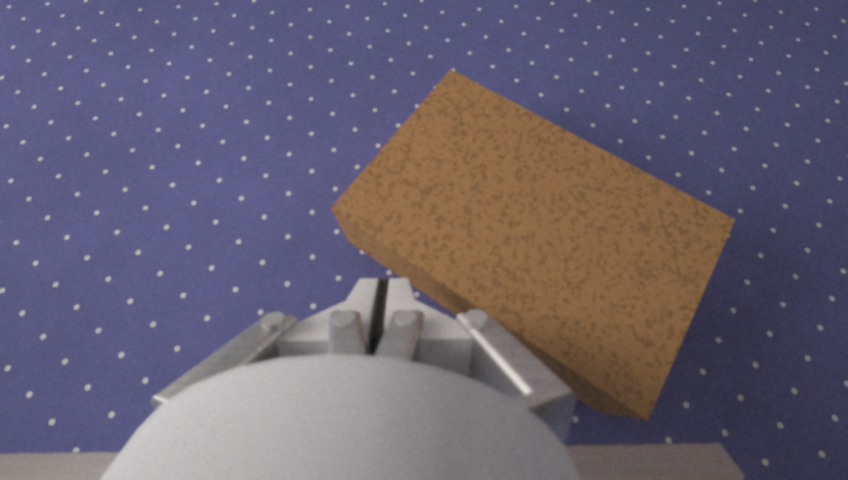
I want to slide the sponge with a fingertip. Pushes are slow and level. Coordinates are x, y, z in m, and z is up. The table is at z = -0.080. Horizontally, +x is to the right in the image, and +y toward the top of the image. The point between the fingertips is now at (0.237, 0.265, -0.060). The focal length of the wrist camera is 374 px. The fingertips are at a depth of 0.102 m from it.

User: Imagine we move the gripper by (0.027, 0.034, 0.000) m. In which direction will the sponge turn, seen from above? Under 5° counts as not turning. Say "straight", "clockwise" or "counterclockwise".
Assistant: clockwise
